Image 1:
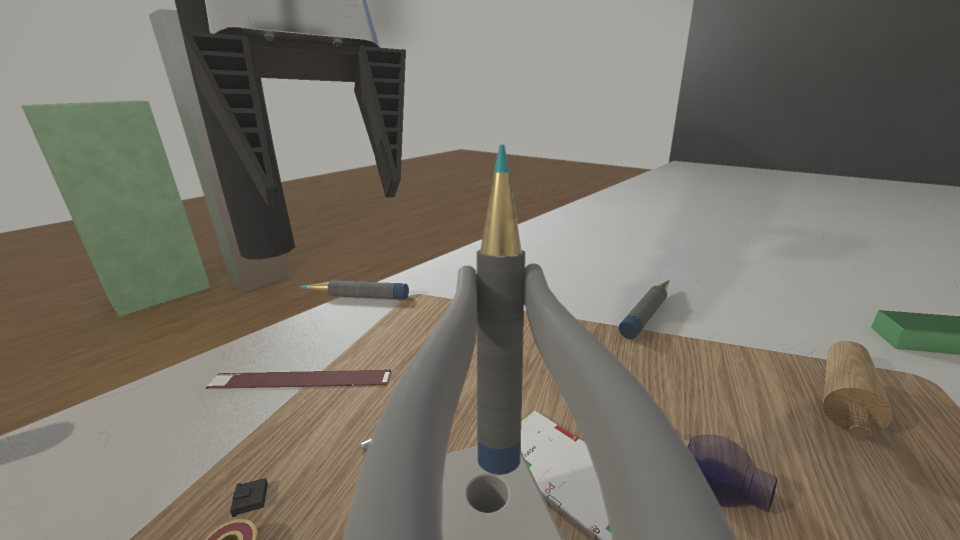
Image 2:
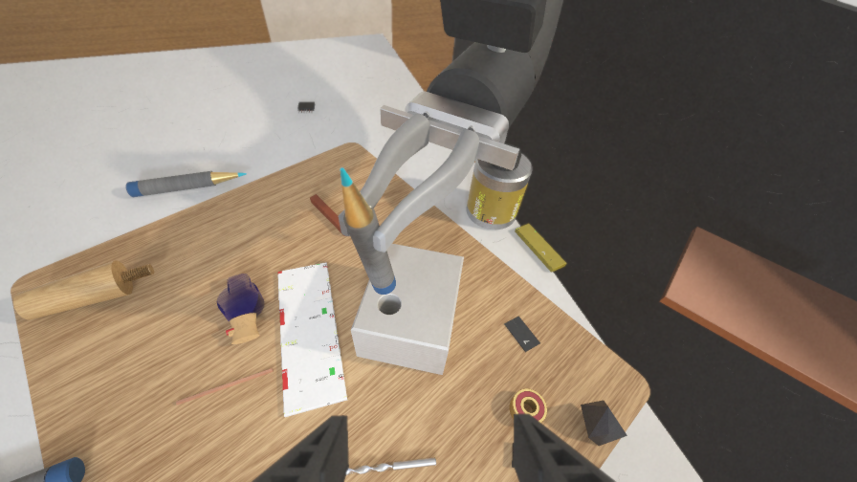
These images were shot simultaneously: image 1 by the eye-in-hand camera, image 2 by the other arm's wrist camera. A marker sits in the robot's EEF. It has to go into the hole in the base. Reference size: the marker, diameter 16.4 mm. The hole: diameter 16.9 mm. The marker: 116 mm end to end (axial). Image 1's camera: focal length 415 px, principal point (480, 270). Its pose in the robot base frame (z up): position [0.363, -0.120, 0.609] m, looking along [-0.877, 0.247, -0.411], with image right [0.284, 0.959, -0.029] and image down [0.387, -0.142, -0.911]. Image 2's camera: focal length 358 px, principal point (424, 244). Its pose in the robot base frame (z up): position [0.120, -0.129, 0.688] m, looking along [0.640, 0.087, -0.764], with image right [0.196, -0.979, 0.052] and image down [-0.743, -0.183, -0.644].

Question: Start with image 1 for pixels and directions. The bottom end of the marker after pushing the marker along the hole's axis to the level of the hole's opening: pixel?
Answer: (499, 496)
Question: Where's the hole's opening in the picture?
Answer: (487, 492)
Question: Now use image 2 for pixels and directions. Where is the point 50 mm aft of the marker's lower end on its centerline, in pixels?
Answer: (371, 248)
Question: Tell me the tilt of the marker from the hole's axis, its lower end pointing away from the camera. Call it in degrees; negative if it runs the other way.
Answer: 8
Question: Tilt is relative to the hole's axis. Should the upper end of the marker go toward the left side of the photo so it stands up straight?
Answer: No
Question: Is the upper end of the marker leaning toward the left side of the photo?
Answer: Yes
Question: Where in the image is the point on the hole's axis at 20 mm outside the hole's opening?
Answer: (388, 289)
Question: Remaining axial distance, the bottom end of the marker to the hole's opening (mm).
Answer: 19.7 mm
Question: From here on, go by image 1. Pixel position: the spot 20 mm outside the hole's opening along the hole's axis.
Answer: (486, 456)
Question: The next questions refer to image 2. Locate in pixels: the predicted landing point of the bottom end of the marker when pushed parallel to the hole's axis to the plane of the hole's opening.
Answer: (385, 299)
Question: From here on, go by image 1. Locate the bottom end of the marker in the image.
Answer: (498, 461)
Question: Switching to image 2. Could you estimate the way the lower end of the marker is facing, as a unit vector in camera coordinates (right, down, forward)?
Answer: [0.06, 0.52, 0.85]
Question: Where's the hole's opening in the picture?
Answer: (389, 304)
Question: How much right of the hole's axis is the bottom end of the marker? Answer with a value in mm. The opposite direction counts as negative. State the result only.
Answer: -2.6
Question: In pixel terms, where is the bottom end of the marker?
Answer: (384, 284)
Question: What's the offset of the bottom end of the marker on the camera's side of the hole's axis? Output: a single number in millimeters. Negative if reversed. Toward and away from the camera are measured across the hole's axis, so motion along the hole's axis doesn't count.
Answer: -4.3
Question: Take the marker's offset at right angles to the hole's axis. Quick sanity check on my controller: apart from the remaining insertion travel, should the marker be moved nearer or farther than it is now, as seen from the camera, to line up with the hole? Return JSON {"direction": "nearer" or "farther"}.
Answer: {"direction": "nearer"}
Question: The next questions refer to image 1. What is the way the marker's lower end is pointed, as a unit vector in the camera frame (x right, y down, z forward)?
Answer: [0.00, 0.97, 0.23]
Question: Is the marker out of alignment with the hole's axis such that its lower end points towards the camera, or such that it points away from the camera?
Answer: towards
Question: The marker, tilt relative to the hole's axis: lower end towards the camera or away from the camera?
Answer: towards
